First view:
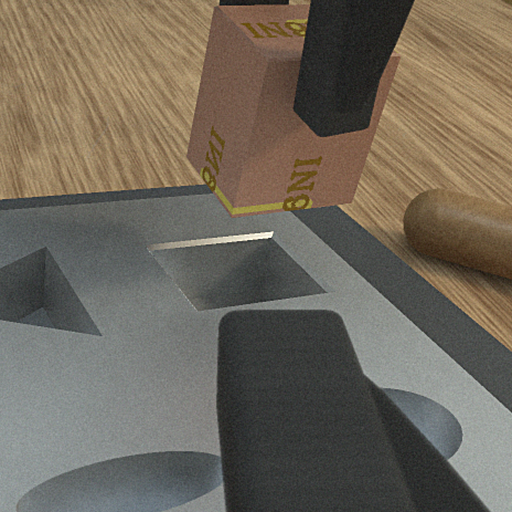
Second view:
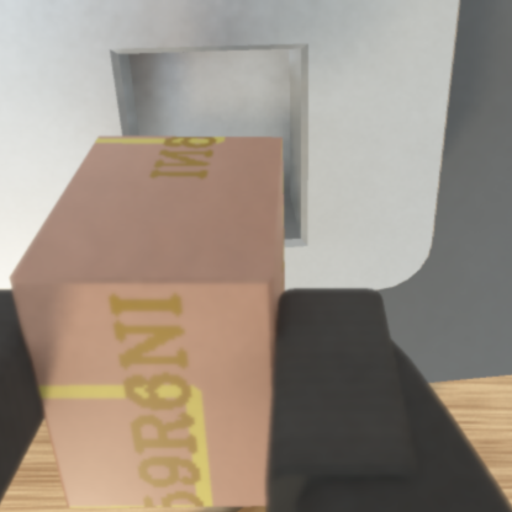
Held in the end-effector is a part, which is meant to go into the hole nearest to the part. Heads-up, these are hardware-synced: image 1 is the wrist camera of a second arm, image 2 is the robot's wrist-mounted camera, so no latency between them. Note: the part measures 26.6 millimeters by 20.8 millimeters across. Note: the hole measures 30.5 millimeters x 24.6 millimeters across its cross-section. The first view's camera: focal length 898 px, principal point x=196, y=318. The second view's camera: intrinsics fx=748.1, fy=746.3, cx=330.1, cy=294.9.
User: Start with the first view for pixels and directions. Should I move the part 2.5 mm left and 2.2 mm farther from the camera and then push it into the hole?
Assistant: No. Tilt the part's rear end 3 degrees left and 7 degrees farther from the camera, pivoting on its leading end. Then make that move, and guide it straight in.

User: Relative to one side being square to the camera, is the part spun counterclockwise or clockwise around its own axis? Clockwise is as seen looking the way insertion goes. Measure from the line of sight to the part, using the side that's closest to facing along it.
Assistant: Counterclockwise
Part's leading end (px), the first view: x=268, y=181
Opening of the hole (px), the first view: x=238, y=268
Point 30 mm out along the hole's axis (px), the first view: x=263, y=134
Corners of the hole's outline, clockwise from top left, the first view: x=150, y=246, x=272, y=234, x=329, y=289, x=199, y=308
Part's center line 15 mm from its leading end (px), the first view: x=285, y=113
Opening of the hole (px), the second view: x=218, y=157
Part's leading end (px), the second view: x=200, y=237
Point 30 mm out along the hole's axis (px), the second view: x=229, y=266
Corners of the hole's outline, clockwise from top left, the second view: x=117, y=55, x=301, y=50, x=302, y=241, x=145, y=251
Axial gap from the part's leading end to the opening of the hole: 21.5 mm
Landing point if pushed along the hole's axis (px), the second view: x=197, y=164
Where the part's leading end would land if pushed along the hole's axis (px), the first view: x=249, y=275

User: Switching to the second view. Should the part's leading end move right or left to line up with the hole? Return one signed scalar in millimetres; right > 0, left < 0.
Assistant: 3.2

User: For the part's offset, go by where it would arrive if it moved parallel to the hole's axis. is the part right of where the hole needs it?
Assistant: no
